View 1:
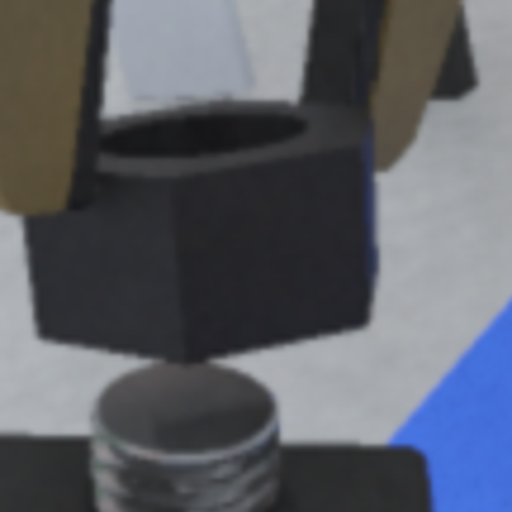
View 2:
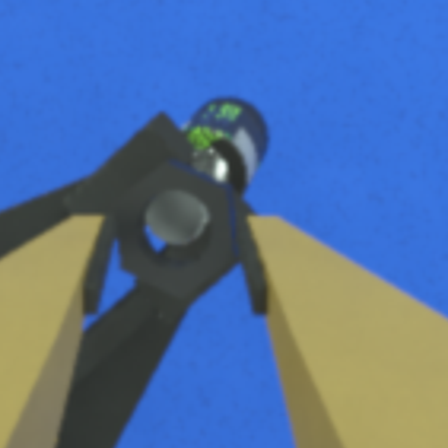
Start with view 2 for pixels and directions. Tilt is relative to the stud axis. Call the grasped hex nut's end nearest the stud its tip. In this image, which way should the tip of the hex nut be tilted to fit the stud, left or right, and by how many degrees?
Right, 4 degrees
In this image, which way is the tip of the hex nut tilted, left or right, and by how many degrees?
Left, 4 degrees
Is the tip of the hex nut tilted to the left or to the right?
The tip is tilted to the left.
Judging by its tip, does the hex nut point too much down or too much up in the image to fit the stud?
down
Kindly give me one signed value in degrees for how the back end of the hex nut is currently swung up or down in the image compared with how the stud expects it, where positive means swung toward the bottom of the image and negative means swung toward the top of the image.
-12°
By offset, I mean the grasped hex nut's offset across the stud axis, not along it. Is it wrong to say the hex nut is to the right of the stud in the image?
No
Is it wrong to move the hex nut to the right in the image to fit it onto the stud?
Yes
